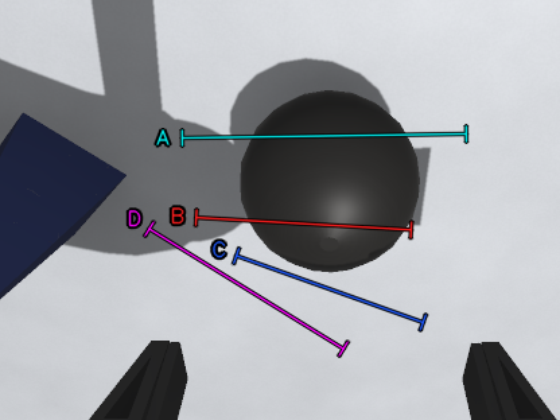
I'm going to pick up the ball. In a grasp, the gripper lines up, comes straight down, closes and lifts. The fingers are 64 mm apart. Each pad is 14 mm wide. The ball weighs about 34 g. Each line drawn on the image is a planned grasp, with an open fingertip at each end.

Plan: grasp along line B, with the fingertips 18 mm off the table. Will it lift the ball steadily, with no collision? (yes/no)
no
